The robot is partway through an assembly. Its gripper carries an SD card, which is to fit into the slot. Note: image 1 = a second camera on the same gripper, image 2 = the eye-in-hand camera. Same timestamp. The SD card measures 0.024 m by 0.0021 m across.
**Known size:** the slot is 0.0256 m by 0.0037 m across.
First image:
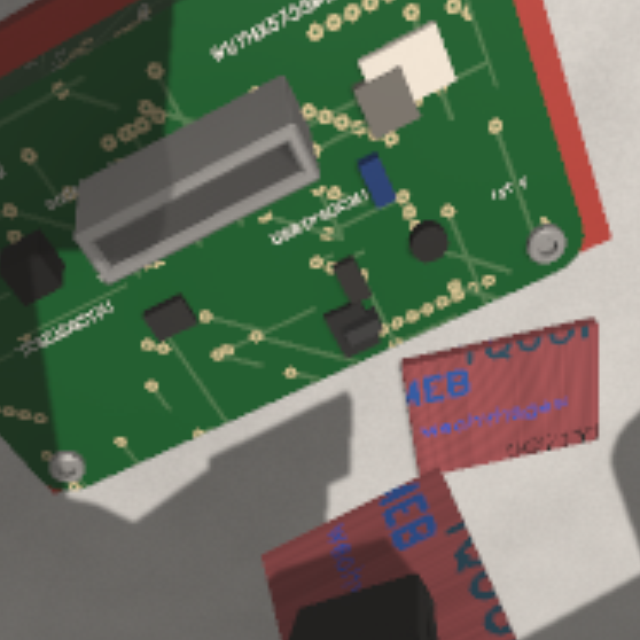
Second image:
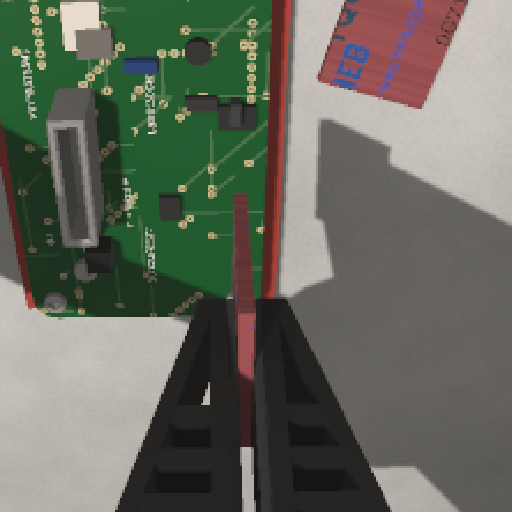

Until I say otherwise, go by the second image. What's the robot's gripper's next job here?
Tilt the SD card's rear end 5.2° to the far side, pivoting on its leading end. Shift the SD card 31 mm left and 6 mm to the far side. Then guide it straight in.
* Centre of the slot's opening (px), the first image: [196, 209]
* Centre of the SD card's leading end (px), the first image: [351, 516]
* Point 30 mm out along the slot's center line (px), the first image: [207, 355]
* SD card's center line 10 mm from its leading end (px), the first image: [370, 570]
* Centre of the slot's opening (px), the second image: [72, 188]
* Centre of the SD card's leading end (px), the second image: [238, 256]
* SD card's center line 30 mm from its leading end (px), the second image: [245, 376]
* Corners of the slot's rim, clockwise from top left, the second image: [56, 130], [75, 130], [88, 240], [70, 240]
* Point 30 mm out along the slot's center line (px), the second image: [50, 289]
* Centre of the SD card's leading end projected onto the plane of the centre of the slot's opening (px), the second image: [234, 174]
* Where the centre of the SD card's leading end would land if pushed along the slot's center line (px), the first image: [328, 393]
